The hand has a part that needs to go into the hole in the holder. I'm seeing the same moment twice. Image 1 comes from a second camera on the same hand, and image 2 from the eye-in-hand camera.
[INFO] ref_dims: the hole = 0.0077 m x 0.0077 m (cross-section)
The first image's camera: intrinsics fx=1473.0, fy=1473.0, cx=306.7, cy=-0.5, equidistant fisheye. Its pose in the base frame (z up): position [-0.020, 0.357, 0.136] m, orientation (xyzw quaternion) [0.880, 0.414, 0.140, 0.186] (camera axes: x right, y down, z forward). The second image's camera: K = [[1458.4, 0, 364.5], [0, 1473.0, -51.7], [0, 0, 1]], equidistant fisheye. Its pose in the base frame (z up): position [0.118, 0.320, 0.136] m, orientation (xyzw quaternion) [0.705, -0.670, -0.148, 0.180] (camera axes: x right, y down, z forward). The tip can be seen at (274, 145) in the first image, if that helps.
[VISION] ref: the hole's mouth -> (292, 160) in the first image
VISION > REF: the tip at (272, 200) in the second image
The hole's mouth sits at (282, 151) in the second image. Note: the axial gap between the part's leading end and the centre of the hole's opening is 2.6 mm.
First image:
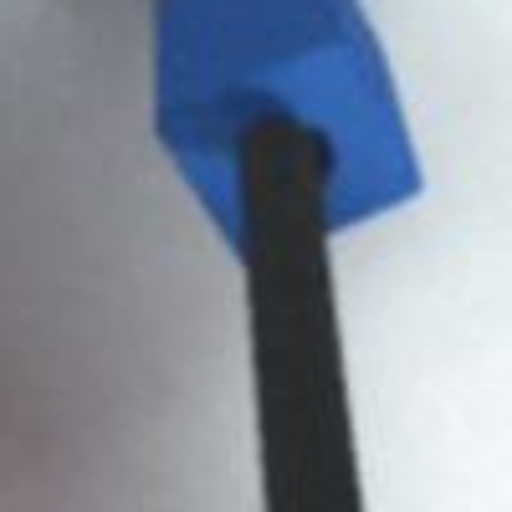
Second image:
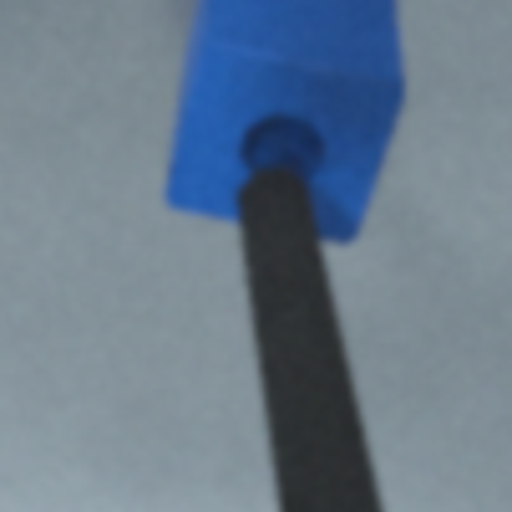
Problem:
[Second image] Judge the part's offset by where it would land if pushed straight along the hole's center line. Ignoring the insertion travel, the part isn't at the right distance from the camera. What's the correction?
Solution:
Bring it closer to the camera.
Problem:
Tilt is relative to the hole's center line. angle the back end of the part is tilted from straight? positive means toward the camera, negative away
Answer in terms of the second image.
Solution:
+7.3°
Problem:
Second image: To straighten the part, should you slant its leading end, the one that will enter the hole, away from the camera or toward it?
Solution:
toward
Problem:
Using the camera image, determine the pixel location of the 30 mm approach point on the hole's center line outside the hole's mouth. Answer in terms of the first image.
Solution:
(326, 380)
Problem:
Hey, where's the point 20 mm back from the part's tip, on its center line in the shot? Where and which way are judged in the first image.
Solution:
(292, 316)
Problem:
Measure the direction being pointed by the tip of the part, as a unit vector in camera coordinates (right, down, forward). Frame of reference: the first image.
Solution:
[-0.09, -0.58, 0.81]
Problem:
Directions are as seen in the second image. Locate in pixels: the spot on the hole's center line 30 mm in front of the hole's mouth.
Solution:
(276, 378)
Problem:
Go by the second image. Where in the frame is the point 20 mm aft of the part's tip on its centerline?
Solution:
(295, 323)
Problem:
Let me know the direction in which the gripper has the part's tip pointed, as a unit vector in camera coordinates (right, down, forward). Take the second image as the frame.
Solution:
[-0.14, -0.34, 0.93]
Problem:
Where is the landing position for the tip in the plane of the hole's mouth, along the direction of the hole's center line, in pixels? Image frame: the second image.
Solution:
(273, 183)
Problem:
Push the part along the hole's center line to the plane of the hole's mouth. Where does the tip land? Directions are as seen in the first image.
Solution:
(272, 129)
